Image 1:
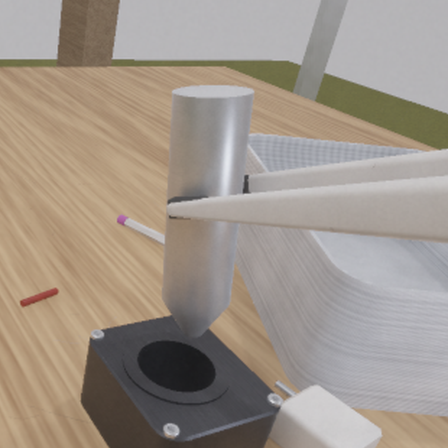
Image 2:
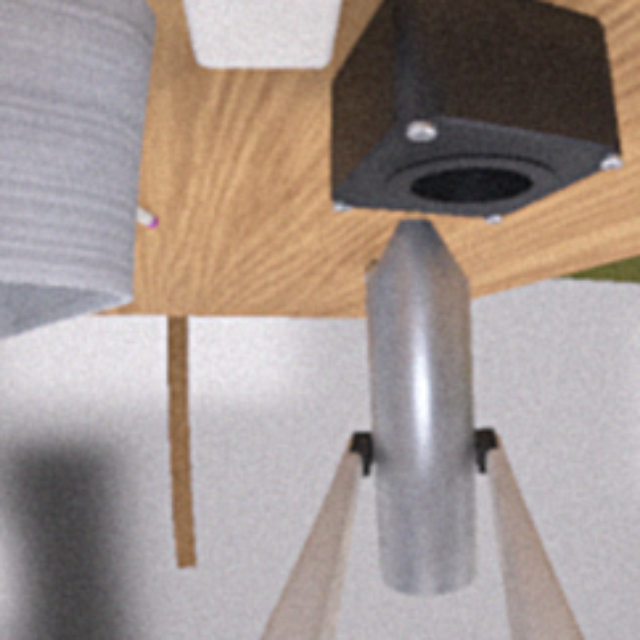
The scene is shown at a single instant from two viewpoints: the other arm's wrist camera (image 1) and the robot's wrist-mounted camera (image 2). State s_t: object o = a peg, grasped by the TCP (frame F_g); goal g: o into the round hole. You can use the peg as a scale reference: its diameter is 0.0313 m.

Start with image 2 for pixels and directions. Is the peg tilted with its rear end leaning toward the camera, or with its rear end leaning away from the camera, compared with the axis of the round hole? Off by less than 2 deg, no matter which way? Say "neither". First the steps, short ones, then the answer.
If it were straight, the peg would be seen about 75° from end-on
It's seen about 85° from end-on
Its rear end leans 85 - 75 = 10° away from the camera, so its tip points toward the camera
So: away

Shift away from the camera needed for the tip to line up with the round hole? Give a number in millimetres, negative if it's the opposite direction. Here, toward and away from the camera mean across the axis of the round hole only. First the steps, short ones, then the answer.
Image 2: tip at (414, 219), round hole at (471, 187)
Image 1: tip at (192, 332), round hole at (176, 364)
Let g be the gap along the axis, d the offset away from image 2's camera, and s the offset to the right in image 2
s ≈ -17.1 mm
In image 2 it looks 8.8 mm out along the axis: 0.95 g + 0.3 d + 0.01 s = 8.8
In image 1 it looks 3.5 mm across the axis (right is positive): -0.93 d - 0.38 s = 3.5
Solving: g = 8.4 mm, d = 3.2 mm
So: -3.2
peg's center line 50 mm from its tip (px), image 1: (200, 236)
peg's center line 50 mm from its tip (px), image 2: (421, 387)
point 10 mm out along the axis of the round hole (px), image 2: (472, 219)
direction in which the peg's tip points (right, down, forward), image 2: [-0.04, -1.00, -0.08]
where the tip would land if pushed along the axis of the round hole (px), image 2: (413, 192)
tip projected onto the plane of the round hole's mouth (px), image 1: (188, 346)
